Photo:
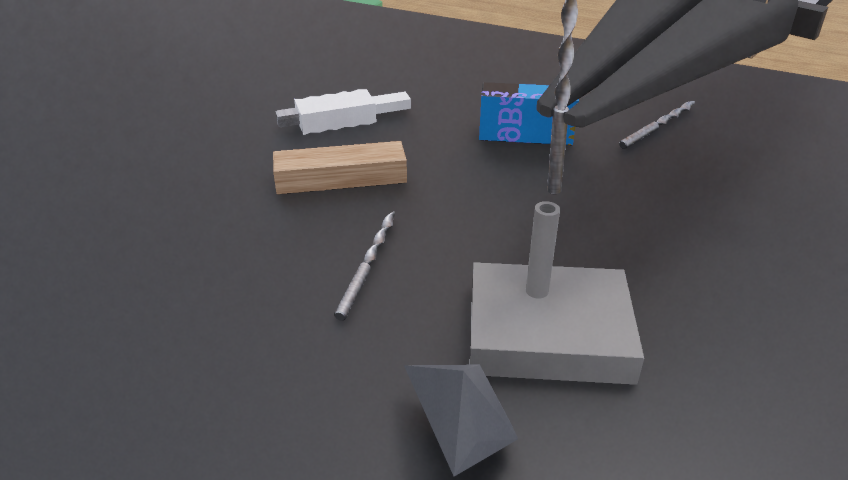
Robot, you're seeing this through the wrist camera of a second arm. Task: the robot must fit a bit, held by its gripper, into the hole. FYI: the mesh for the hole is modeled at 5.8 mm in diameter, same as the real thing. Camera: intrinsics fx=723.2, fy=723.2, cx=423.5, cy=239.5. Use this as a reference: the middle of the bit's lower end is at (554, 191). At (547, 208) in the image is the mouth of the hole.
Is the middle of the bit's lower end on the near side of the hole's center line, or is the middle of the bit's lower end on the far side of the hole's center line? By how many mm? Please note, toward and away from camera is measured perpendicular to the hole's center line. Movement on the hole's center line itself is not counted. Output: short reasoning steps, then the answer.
Leading end at (554, 191), hole at (547, 208)
Gap along the axis ≈ 5.5 mm
Pushed straight in, it lands at (552, 204)
Its miss has a component of 4.8 px to the far side
Scale that way ≈ 1.56 px/mm
Offset = 4.8 / 1.56 = 3.1 mm
=> 3.1 mm to the far side
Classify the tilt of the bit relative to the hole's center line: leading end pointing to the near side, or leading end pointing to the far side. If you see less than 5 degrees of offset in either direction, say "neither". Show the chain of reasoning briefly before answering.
If it were straight, the bit would be seen about 57° from end-on
It's seen about 59° from end-on
Its upper end leans 59 - 57 = 2° to the far side, so its leading end points to the near side
=> neither
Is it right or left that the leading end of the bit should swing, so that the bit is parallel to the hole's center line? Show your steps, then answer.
Leading end at (554, 191)
50 mm back along its center line: (565, 56)
If it were straight, that would be at (571, 58)
The difference has a component of 6.0 px left
At about 3.22 px/mm, that's 6.0 / 3.22 = 1.9 mm
Its upper end leans asin(1.9 / 50) = 2° that way, so its leading end points right
=> left
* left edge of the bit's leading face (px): (548, 190)
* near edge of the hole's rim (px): (546, 212)
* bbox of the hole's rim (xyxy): [539, 203, 555, 213]
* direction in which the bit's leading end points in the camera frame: [0.03, 0.81, 0.58]
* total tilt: 2 degrees
